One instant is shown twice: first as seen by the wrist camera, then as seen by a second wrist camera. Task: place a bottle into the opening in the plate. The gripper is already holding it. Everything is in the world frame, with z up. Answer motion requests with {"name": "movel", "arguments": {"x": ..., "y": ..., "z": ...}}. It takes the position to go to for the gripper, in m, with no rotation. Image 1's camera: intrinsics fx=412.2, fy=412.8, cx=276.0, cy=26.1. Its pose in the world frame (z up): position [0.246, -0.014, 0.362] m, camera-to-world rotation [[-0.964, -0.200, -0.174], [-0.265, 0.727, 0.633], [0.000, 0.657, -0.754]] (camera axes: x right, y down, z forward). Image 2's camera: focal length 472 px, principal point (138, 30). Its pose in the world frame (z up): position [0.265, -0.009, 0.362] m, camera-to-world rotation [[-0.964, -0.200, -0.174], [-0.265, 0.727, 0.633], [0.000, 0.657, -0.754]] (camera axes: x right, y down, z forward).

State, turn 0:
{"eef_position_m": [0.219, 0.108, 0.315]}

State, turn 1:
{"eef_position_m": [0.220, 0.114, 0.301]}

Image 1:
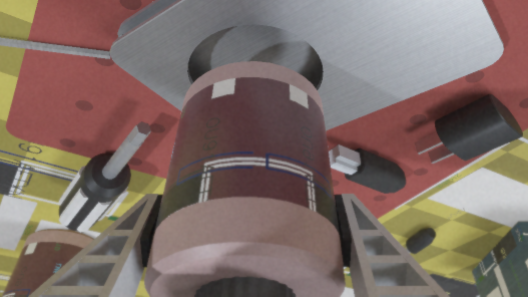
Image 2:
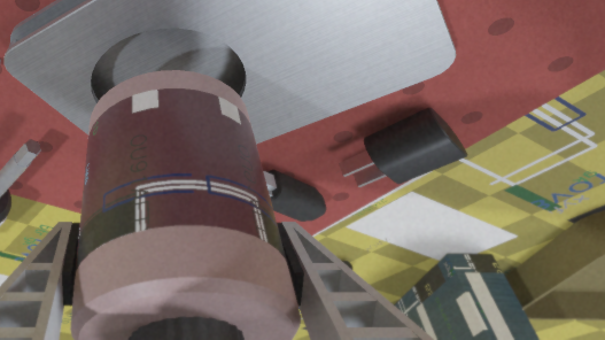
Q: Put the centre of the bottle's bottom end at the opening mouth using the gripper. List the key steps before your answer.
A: Now at [0.220, 0.114, 0.301]
Move by [0.000, -0.003, -0.014]
x: 0.220 + 0.000 = 0.220
y: 0.114 - 0.003 = 0.111
z: 0.301 - 0.014 = 0.287
Final answer: {"name": "movel", "arguments": {"x": 0.220, "y": 0.111, "z": 0.287}}

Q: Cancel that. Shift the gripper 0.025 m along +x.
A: {"name": "movel", "arguments": {"x": 0.245, "y": 0.114, "z": 0.301}}

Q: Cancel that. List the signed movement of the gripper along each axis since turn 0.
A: [0.001, 0.006, -0.014]

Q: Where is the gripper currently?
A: [0.220, 0.114, 0.301]
